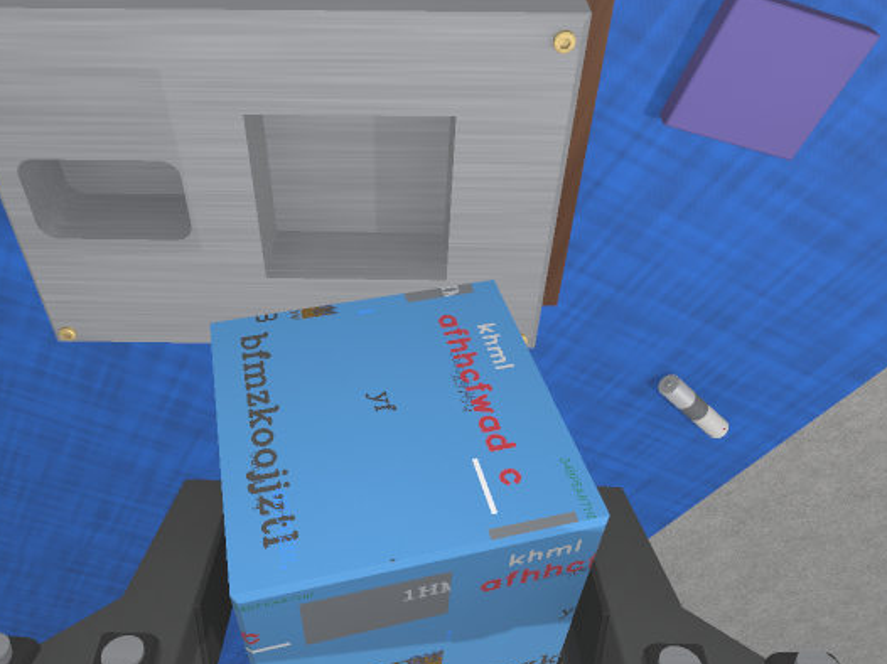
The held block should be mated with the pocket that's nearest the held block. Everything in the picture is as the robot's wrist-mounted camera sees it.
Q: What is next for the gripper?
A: Tilt the held block's tail end 14° to the left, pivoting on its leading end. Move the held block 4.9 mm to the left and 9.2 mm further from the camera. Then slide it straight in.
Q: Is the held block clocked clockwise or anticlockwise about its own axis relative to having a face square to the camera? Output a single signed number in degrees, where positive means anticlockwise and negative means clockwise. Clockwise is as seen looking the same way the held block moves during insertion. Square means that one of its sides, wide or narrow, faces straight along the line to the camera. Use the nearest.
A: -8
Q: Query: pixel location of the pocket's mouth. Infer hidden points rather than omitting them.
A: (353, 204)
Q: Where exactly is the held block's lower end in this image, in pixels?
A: (359, 391)
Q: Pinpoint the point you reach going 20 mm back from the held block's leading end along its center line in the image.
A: (383, 484)
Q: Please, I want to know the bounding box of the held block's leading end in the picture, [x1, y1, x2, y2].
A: [215, 280, 487, 484]
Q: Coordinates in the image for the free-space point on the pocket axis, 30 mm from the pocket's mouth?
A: (345, 278)
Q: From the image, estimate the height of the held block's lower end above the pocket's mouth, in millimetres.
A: 71.6
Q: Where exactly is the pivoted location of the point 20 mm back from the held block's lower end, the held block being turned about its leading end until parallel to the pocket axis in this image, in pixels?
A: (352, 485)
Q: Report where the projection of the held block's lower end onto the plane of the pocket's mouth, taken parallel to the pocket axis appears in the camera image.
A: (374, 175)
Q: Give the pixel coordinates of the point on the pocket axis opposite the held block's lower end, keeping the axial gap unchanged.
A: (329, 421)
